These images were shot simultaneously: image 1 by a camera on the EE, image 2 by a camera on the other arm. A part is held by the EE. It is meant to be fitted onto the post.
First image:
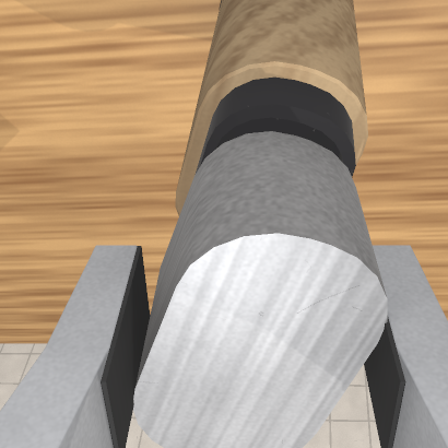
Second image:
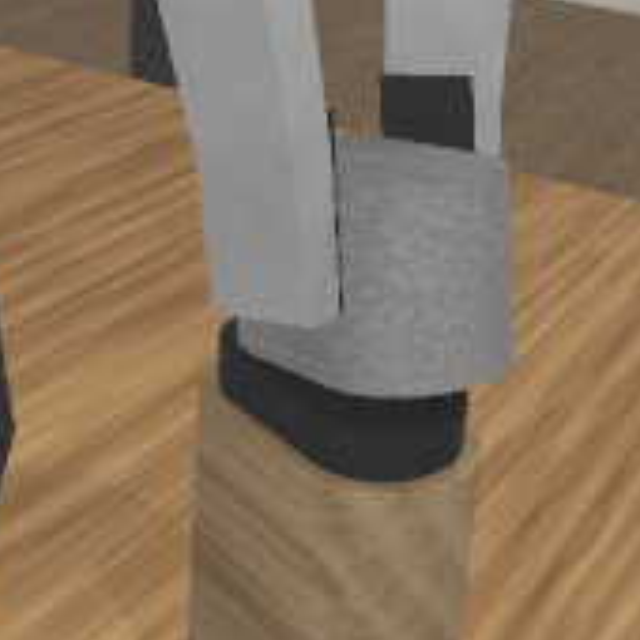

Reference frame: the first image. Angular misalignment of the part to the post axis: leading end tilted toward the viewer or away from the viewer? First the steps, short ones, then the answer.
If it were straight, the part would be seen about 48° from end-on
It's seen about 37° from end-on
Its rear end leans 48 - 37 = 11° toward the viewer, so its leading end points away from the viewer
Final answer: Away
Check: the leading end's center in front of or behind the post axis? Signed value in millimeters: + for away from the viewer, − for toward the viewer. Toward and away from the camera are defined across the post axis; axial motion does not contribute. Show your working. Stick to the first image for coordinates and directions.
The first image: leading end at (252, 246), post at (262, 203)
The second image: leading end at (371, 349), post at (340, 362)
Let g be the gap along the axis, d the offset away from the first image's camera, and s the offset to the right in the first image
s ≈ -1.3 mm
In the first image it looks 9.3 mm out along the axis: 0.7 g + 0.72 d + 0.01 s = 9.3
In the second image it looks 2.7 mm out along the axis: 0.89 g - 0.27 d + 0.36 s = 2.7
Solving: g = 5.8 mm, d = 7.3 mm
Final answer: 7.3
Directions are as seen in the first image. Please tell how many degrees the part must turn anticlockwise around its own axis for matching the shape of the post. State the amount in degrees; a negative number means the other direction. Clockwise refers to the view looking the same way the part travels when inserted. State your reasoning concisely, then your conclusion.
Across its leading end, its midline runs from (176, 223) to (325, 268)
Matched to the post, that would run from (175, 227) to (327, 264)
So it's rolled about 4° clockwise
Final answer: 4
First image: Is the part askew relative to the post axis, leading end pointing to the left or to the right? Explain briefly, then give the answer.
Leading end at (252, 246)
30 mm back along its center line: (252, 351)
If it were straight, that would be at (241, 371)
The difference has a component of 9.7 px to the right
At about 5.71 px/mm, that's 9.7 / 5.71 = 1.7 mm
Its rear end leans asin(1.7 / 30) = 3° that way, so its leading end points to the left
Final answer: Left
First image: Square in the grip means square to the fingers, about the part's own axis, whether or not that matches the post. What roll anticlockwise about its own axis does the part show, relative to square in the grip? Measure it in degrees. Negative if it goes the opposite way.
-21
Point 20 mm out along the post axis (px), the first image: (256, 277)
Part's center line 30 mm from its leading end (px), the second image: (363, 179)
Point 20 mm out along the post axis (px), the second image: (348, 259)
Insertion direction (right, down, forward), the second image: [-0.07, 0.95, 0.30]
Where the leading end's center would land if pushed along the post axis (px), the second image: (368, 379)
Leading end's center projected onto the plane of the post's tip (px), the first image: (254, 226)
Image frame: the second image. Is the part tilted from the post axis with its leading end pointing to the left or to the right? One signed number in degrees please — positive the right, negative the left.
7
